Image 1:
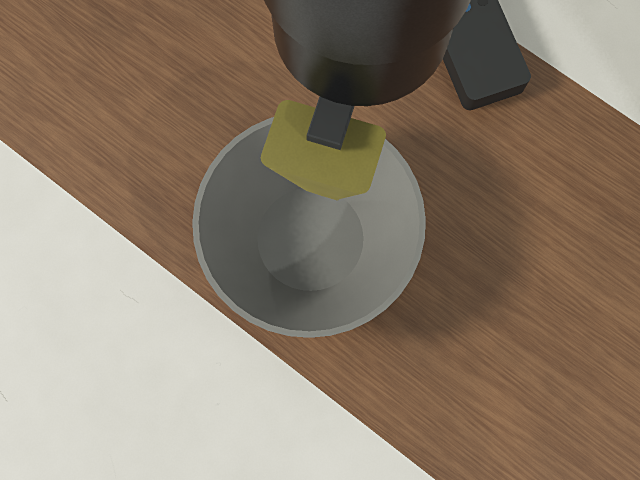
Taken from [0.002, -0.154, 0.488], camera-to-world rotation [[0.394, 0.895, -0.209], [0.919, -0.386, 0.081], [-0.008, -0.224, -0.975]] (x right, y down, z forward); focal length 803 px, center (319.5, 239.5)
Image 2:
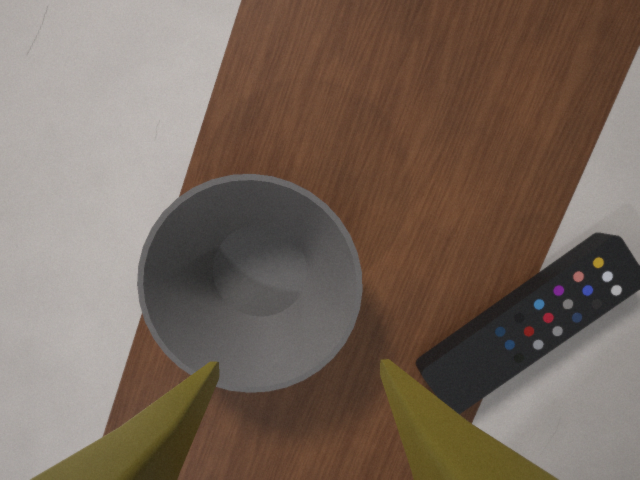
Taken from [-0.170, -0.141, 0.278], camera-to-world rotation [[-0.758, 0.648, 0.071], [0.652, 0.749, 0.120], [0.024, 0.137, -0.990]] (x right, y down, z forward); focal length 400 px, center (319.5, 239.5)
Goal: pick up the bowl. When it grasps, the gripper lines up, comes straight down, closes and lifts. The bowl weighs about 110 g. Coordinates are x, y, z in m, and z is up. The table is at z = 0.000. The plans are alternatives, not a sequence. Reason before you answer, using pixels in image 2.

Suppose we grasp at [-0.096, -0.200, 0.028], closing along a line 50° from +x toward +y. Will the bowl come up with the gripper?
Open fingertips: [152, 136] and [160, 242]
Their height above the table: 0.028 m
Way in: a finger hits the bowl at [144, 247].
Answer: No.

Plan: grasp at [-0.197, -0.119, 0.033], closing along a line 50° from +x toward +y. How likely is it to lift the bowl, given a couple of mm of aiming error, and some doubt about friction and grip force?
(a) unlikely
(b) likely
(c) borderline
Open fingertips: [366, 129] and [366, 236]
Their height above the table: 0.033 m
Way in: clear.
Between the pads: nothing. They close 0.008 m to the side of it.
Answer: a
